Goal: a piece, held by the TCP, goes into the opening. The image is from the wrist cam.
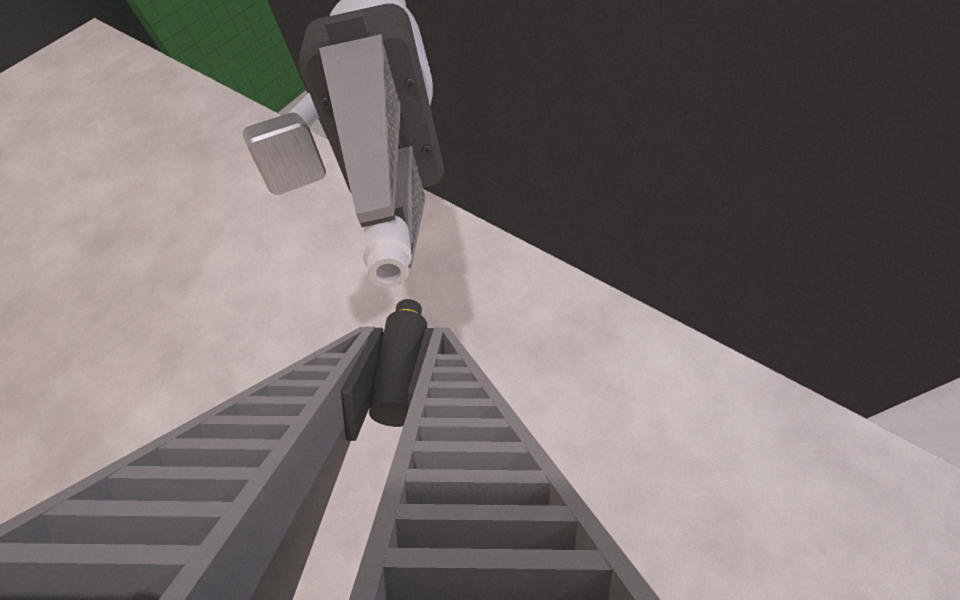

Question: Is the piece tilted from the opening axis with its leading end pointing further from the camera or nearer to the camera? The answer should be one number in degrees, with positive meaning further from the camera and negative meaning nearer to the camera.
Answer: -2
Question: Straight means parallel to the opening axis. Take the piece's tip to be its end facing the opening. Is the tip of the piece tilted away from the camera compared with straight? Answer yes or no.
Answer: no
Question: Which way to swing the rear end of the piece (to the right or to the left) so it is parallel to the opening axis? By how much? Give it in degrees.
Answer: 10° right
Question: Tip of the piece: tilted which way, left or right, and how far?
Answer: 10° to the right
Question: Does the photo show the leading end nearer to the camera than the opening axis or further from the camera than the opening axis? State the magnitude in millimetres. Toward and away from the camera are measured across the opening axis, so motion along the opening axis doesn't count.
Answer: 12.8 mm nearer
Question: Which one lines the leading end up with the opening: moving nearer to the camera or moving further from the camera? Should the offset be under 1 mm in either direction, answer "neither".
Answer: further
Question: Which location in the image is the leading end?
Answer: x=409, y=307
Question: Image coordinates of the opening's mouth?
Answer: x=388, y=273
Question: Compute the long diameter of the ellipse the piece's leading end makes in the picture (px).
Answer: 26
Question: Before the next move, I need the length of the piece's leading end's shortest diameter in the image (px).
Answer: 17
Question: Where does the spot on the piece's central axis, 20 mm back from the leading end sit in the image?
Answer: x=400, y=367
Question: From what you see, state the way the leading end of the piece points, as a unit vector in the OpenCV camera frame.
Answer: [0.01, -0.73, 0.68]
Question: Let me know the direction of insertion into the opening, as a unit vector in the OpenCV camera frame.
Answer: [-0.17, -0.70, 0.69]
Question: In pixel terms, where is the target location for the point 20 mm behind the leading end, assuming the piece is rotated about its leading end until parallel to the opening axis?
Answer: x=414, y=364
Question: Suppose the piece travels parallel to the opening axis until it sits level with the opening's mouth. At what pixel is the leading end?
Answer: x=402, y=242
